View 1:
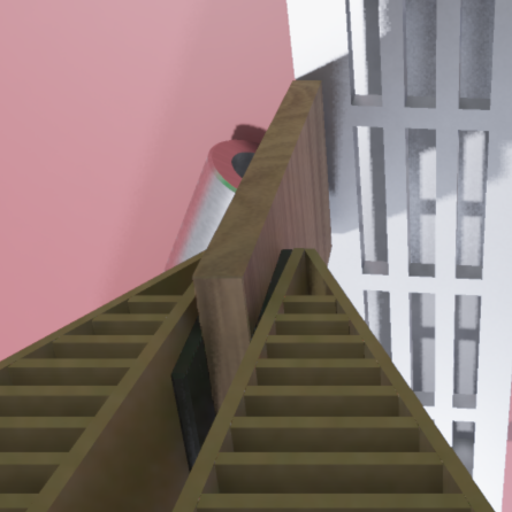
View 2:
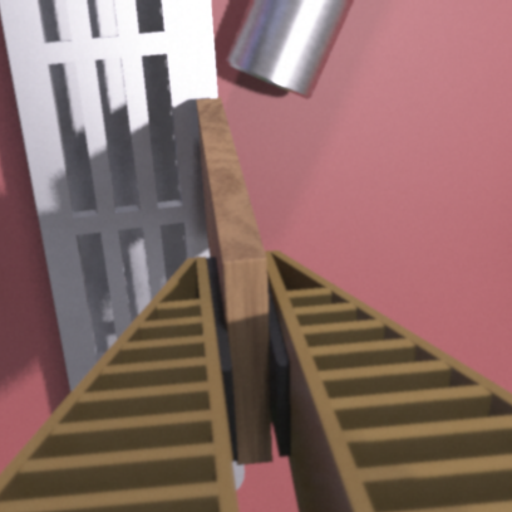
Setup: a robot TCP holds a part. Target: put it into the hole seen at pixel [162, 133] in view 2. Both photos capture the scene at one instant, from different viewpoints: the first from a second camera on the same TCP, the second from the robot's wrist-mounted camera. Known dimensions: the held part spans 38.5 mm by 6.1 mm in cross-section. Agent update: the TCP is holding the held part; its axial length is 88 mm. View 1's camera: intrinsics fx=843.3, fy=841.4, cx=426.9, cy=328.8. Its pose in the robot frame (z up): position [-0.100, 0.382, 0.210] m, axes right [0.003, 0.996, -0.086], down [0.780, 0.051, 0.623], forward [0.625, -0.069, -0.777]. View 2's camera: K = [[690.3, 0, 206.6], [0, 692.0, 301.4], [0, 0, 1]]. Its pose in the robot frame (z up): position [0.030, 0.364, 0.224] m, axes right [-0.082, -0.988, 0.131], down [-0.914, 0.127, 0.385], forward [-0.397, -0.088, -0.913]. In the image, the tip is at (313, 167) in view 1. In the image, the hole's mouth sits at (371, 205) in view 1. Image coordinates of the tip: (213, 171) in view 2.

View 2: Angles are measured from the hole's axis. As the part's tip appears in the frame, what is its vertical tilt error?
Tip tilted up
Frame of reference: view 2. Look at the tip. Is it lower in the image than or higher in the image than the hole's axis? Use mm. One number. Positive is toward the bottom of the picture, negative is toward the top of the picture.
+9.6
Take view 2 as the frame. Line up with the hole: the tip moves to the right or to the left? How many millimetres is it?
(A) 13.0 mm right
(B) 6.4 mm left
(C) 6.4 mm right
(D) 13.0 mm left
D
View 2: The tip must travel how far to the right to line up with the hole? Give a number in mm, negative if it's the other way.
-13.0
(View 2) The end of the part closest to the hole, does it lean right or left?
It leans right.
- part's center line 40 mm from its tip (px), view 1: (288, 246)
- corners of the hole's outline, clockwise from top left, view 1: (352, 126), (383, 127), (389, 275), (361, 274)
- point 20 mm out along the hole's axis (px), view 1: (359, 253)
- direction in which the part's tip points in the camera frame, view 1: [0.00, -0.52, 0.85]
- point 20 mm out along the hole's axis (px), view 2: (168, 147)
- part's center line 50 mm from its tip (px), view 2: (229, 258)
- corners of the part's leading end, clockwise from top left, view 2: (196, 98), (220, 96), (229, 236), (207, 238)
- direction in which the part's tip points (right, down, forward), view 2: [-0.06, -0.51, 0.86]
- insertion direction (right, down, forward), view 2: [-0.13, -0.39, 0.91]
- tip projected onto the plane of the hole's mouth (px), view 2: (212, 169)
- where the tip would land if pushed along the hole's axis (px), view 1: (315, 161)
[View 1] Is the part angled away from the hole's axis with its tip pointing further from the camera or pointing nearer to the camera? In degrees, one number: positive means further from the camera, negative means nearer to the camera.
+9
